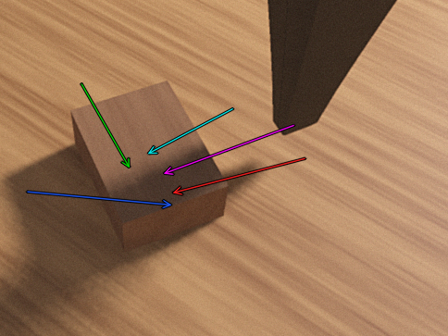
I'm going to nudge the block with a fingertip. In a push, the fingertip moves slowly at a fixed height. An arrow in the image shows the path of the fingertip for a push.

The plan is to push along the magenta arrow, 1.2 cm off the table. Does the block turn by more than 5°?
Yes.
